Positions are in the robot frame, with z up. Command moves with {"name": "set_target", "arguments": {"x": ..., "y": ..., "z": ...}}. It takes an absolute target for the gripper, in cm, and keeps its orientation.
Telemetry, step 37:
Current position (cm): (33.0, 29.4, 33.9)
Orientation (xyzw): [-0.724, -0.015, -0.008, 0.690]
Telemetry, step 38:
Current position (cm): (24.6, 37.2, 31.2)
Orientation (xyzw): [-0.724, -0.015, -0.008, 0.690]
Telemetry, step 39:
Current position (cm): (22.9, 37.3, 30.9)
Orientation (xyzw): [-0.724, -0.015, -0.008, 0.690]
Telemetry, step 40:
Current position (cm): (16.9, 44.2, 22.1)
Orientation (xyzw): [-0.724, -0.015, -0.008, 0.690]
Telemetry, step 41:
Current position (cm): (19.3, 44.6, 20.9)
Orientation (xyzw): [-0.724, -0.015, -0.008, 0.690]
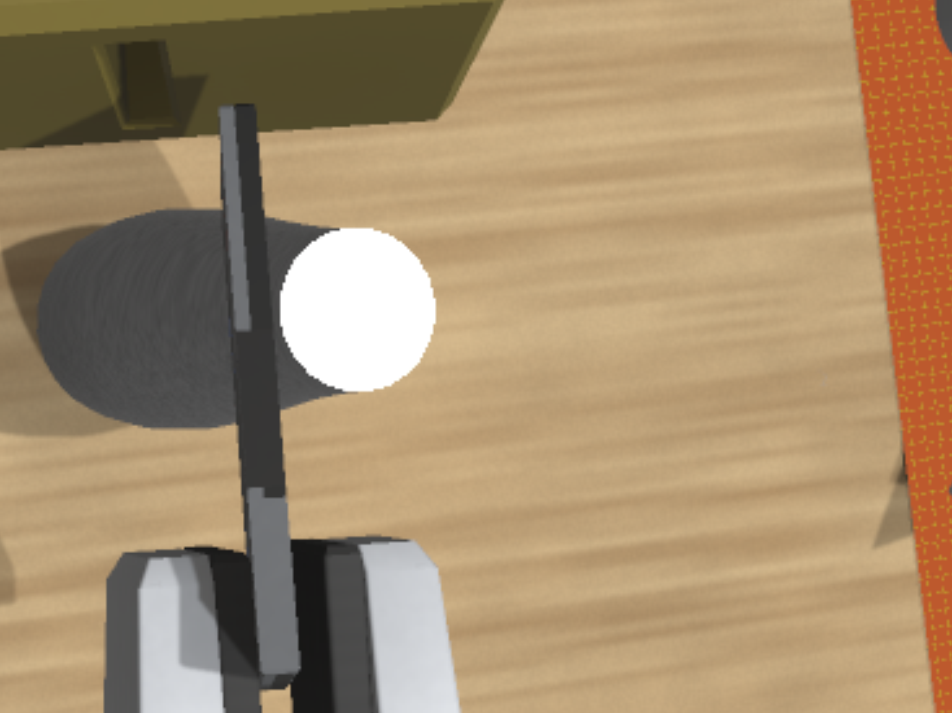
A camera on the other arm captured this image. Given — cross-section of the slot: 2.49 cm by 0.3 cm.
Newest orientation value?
[-0.724, -0.015, -0.008, 0.690]
